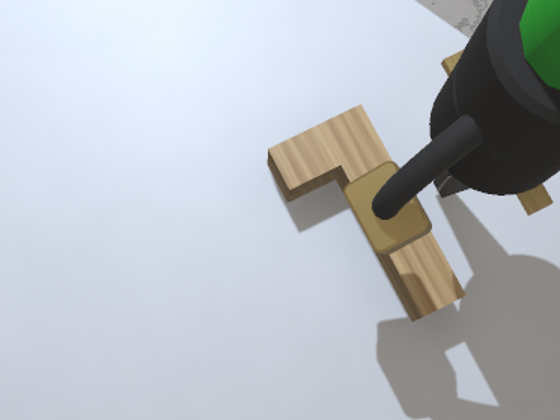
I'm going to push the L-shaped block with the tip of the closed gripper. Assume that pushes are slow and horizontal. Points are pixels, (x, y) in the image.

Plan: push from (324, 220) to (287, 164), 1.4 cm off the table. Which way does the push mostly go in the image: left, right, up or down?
up

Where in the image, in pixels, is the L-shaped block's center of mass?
(369, 203)

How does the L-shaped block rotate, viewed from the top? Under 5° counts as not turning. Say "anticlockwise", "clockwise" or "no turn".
clockwise
